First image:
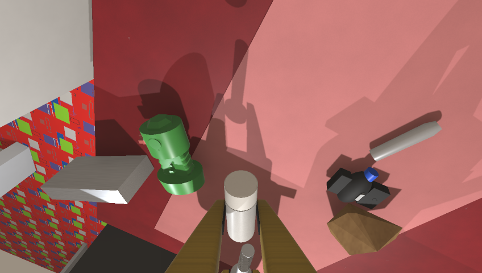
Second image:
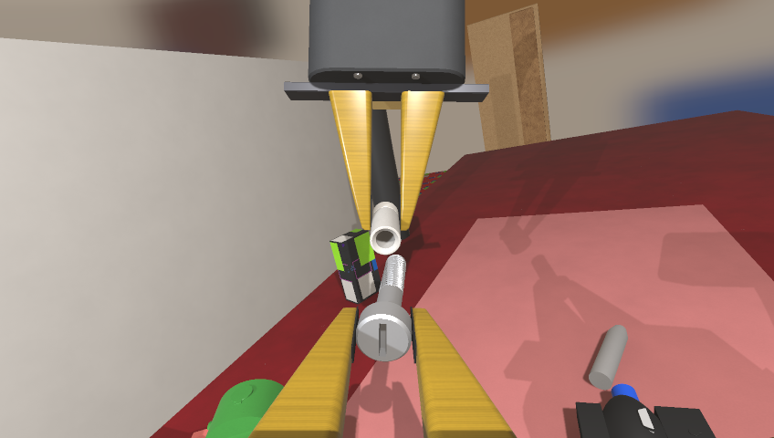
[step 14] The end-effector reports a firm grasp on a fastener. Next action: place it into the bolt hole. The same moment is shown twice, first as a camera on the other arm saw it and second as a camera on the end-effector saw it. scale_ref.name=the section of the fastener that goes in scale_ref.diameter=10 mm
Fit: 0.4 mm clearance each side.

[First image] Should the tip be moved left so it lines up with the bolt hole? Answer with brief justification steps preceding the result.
Tip at (248, 250), bolt hole at (241, 229)
Gap along the axis ≈ 29.2 mm
Pushed straight in, it lands at (249, 230)
Its miss has a component of 8.1 px right
Scale that way ≈ 1.55 px/mm
Offset = 8.1 / 1.55 = 5.2 mm
Answer: Yes
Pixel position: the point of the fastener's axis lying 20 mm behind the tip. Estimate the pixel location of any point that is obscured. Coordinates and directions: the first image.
(244, 261)
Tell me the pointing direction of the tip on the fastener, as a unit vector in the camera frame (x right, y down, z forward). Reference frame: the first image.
[0.10, -0.76, -0.64]
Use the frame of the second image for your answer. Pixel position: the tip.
(396, 263)
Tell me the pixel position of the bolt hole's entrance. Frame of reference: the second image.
(385, 241)
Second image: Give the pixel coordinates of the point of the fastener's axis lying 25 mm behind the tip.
(391, 290)
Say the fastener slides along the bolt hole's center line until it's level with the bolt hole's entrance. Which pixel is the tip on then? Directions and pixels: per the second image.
(394, 239)
